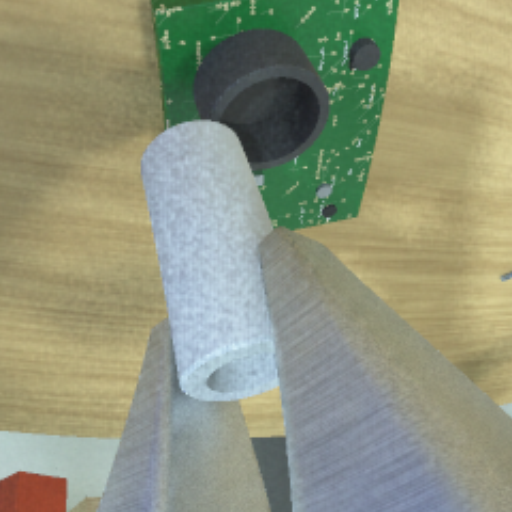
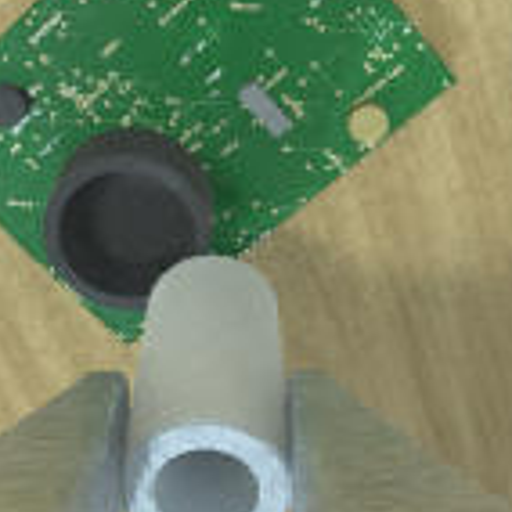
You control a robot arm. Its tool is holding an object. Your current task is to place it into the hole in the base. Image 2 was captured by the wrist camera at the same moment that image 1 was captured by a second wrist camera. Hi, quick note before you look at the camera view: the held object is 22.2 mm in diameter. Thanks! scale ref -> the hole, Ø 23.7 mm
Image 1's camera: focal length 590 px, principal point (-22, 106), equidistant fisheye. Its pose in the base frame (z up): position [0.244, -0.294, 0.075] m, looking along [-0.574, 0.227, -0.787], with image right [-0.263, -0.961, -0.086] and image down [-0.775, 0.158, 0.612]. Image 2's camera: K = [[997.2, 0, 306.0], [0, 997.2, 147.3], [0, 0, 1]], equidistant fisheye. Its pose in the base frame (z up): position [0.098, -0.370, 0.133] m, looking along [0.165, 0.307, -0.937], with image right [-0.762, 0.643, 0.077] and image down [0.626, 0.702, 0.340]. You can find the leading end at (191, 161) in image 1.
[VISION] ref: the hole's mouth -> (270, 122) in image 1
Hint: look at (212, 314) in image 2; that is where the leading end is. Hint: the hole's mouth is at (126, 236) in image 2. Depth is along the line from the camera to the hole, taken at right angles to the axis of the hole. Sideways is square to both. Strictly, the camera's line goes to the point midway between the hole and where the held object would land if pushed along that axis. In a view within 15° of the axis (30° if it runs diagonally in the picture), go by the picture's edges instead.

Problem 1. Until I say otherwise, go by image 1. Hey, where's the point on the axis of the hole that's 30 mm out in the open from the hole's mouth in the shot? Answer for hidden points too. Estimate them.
(313, 227)
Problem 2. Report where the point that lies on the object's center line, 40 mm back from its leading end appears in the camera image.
(236, 324)
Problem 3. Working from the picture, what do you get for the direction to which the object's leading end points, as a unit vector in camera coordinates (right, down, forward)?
[0.05, -0.62, 0.79]
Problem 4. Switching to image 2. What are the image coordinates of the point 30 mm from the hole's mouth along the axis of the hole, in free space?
(108, 325)
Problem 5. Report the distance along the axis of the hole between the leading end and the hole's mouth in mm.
4.9 mm
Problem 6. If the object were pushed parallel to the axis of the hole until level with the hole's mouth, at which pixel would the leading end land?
(213, 300)
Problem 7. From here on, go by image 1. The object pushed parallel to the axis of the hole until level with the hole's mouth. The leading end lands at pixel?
(187, 145)
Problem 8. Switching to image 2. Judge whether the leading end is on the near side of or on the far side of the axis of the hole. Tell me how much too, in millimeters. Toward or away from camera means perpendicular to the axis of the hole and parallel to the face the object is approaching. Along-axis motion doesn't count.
Far side, 10.5 mm
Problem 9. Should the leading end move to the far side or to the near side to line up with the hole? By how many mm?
Near side, 10.5 mm
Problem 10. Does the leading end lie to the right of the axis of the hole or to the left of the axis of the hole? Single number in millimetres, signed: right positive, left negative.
16.0
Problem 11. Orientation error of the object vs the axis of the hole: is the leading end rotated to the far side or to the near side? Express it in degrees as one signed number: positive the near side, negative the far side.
-2
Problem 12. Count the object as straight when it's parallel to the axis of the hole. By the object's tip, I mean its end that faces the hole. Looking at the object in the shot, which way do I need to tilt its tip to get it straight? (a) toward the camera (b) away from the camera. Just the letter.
a
